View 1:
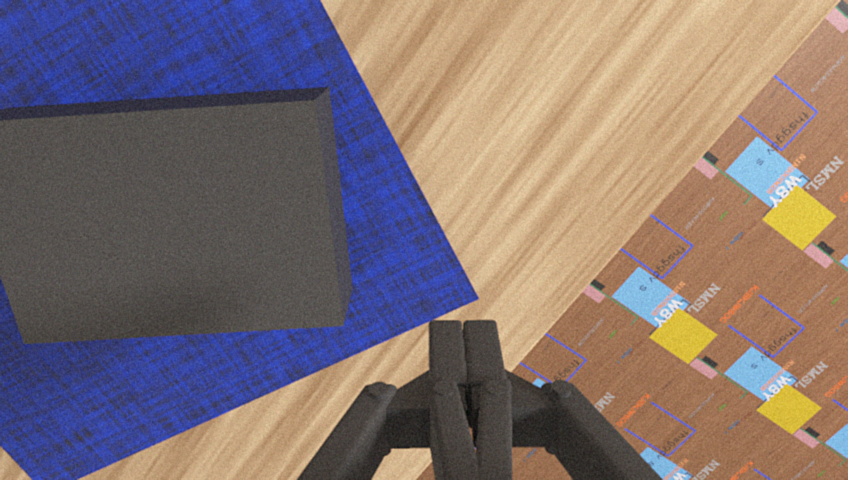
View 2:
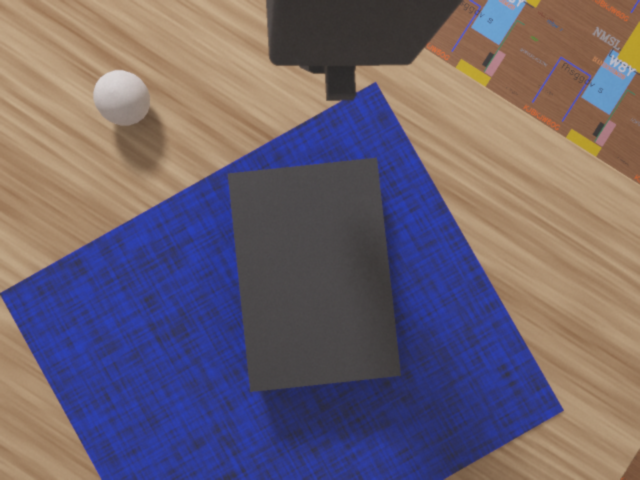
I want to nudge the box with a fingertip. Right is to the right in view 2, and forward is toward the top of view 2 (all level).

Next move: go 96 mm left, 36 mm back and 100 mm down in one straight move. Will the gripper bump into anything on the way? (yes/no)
no
